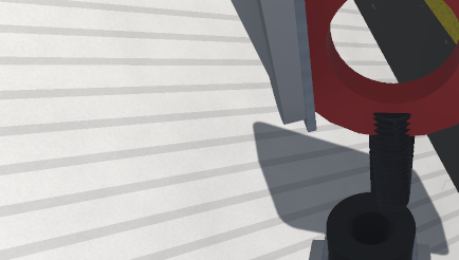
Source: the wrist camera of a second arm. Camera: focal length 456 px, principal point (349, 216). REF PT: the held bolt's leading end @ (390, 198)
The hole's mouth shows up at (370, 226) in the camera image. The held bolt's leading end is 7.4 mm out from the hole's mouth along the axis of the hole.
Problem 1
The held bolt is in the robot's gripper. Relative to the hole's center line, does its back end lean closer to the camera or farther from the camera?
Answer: closer

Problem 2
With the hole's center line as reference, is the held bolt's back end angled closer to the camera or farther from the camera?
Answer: closer

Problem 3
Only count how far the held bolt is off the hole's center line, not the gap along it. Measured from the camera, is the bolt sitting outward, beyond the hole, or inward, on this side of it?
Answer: Outward

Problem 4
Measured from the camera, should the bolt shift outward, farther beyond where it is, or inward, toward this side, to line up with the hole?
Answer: Inward

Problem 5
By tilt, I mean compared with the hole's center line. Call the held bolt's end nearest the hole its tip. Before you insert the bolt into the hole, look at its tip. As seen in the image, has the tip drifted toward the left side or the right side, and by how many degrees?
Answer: The right side, 2 degrees

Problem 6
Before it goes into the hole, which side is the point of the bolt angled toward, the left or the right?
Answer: It's angled toward the right.

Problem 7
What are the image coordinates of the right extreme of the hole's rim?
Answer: (391, 227)

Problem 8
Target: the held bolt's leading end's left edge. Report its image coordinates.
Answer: (371, 197)

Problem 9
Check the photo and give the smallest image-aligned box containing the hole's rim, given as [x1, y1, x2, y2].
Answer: [350, 209, 391, 243]

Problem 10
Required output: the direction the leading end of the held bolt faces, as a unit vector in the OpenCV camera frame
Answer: [0.06, 0.58, 0.81]

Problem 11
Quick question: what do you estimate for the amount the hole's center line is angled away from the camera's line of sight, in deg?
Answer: 37

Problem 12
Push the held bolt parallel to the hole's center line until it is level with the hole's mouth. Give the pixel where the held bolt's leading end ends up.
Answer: (388, 220)
